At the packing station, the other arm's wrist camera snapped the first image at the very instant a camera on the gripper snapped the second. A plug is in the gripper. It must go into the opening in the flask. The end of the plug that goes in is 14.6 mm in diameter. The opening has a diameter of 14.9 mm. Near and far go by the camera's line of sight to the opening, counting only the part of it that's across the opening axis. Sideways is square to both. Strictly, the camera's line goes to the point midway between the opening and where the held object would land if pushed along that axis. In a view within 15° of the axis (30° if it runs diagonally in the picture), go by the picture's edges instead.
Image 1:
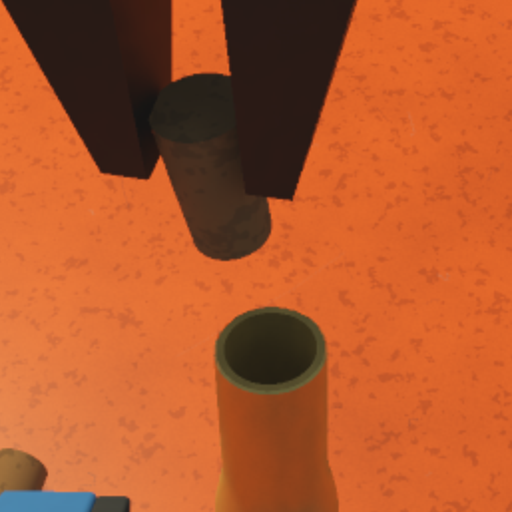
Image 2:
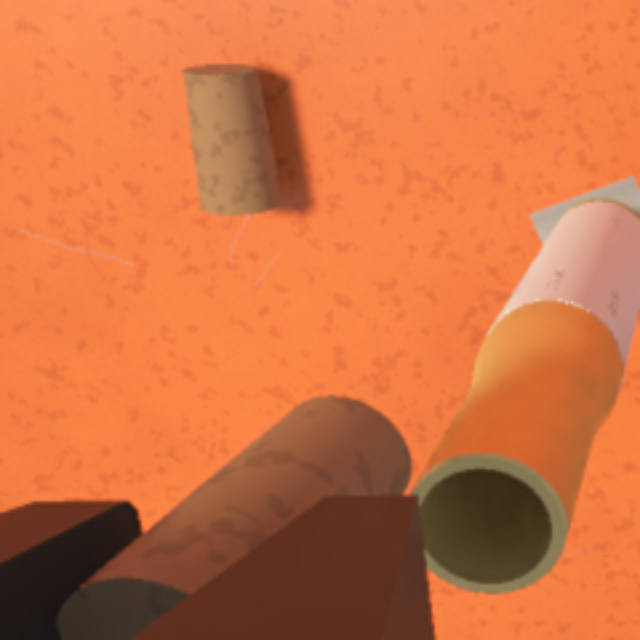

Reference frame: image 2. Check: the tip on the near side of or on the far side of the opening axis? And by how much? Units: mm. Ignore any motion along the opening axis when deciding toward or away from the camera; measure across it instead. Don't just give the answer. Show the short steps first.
Image 2: tip at [346, 455], opening at [485, 527]
Image 1: tip at [232, 229], opening at [270, 347]
Let g be the gap along the axis, d the offset away from image 2's camera, and s the offset to the right in image 2
s ≈ -16.0 mm
In image 2 it looks -1.9 mm out along the axis: 0.56 g + 0.82 d + 0.1 s = -1.9
In image 1 it looks 19.3 mm out along the axis: 0.65 g - 0.51 d - 0.56 s = 19.3
Solving: g = 10.2 mm, d = -7.3 mm
Final answer: 7.3 mm to the near side
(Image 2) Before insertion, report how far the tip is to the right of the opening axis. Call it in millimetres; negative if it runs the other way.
-16.0
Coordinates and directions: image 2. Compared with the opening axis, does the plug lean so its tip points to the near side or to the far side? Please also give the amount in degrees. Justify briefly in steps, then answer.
If it were straight, the plug would be seen about 34° from end-on
It's seen about 42° from end-on
Its back end leans 42 - 34 = 8° to the far side, so its tip points to the near side
Final answer: 8° to the near side
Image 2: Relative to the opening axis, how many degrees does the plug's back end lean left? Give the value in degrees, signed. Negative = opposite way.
4
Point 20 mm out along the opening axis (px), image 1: [267, 260]
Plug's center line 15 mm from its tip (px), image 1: [214, 166]
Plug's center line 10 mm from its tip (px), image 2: [292, 516]
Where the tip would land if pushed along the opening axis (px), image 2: [380, 410]
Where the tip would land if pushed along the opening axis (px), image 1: [234, 273]
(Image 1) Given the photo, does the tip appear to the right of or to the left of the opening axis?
Left
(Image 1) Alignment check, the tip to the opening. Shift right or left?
Right
